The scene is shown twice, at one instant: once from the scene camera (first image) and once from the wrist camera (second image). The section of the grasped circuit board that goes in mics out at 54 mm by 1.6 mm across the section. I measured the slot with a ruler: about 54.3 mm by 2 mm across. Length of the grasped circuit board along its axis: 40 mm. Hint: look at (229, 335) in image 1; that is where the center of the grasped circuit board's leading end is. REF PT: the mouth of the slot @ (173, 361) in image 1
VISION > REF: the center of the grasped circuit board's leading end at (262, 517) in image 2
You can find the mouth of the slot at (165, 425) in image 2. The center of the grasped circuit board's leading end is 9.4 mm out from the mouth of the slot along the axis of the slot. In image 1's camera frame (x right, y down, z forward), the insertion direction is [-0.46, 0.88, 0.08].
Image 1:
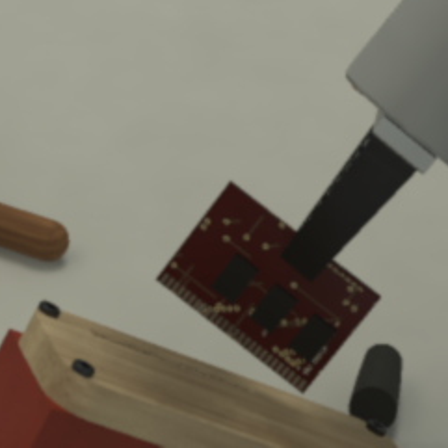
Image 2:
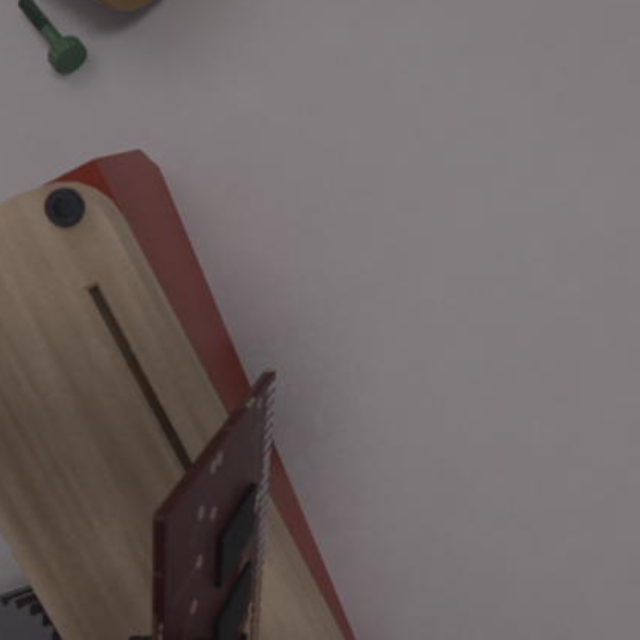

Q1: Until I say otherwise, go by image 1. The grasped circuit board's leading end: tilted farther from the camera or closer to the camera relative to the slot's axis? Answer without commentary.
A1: Farther
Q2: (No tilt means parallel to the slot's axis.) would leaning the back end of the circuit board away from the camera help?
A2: yes
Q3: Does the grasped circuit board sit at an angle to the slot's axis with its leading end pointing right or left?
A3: Left
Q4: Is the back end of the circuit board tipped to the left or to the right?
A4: right
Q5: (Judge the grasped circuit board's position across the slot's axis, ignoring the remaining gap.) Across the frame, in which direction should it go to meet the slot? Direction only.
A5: left
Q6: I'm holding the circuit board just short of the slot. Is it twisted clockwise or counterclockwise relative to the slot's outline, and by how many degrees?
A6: Clockwise, 31 degrees.
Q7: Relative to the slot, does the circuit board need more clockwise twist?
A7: No.
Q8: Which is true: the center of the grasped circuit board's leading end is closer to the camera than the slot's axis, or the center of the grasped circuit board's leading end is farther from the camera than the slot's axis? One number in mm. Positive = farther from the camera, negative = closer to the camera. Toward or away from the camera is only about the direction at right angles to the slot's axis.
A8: 18
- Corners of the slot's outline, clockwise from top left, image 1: (93, 331), (249, 387), (251, 390), (95, 334)
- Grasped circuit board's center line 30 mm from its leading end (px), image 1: (285, 264)
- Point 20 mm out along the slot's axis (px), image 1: (206, 300)
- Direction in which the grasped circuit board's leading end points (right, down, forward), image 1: [-0.53, 0.77, 0.36]
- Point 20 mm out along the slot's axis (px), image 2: (144, 474)
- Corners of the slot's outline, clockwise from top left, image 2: (87, 292), (97, 287), (239, 552), (229, 556)
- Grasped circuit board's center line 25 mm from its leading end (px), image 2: (204, 620)
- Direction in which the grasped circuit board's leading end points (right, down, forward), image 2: [0.34, -0.30, 0.89]
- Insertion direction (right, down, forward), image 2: [0.07, -0.19, 0.98]
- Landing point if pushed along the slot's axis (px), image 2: (264, 491)
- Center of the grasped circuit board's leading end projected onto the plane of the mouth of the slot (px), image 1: (214, 363)
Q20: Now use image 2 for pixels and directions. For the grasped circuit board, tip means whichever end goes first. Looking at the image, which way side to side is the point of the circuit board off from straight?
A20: Right
